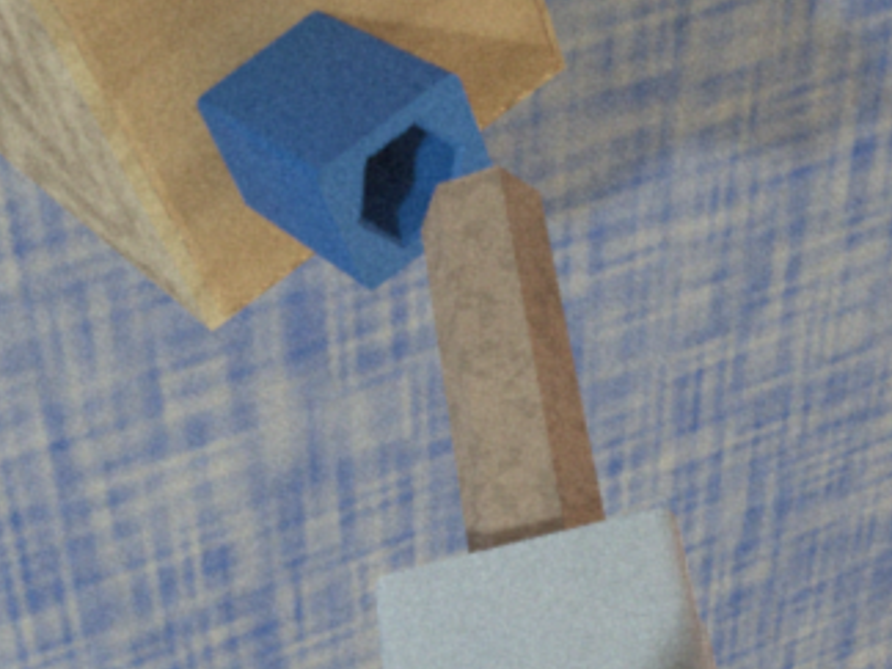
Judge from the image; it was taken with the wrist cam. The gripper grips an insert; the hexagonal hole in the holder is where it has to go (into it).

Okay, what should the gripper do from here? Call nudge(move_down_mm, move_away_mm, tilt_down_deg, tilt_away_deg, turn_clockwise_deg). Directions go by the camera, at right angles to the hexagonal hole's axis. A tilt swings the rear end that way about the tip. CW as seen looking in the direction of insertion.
nudge(1.1, 1.3, -32, 7, 0)
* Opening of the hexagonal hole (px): x=411, y=184
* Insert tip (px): x=479, y=208
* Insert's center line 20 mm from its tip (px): x=511, y=395
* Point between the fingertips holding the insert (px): x=548, y=619
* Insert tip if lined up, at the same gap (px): x=482, y=226
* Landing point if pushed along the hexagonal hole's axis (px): x=407, y=168
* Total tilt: 33°
